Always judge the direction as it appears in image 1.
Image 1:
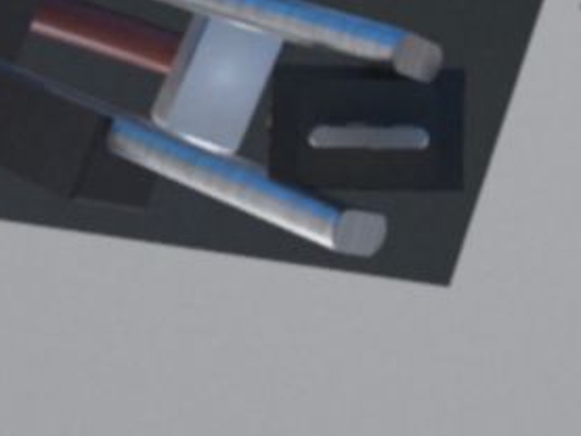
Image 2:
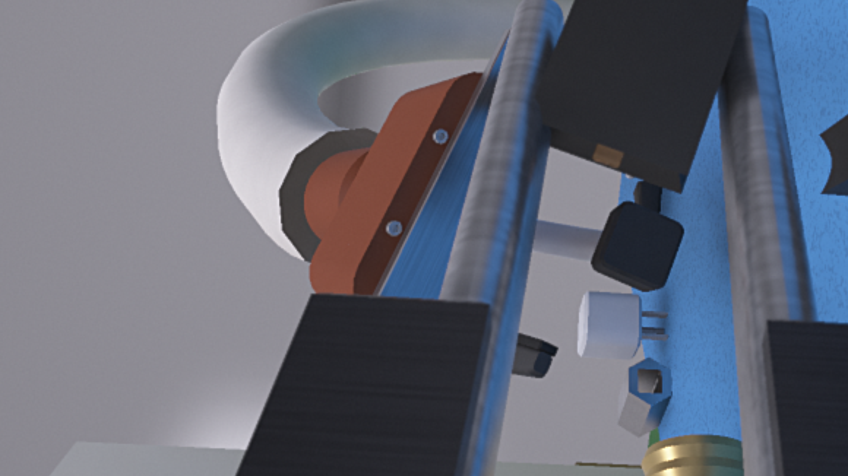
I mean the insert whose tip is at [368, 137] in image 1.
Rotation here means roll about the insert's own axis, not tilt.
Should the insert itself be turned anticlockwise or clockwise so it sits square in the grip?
clockwise
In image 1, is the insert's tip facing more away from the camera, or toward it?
toward
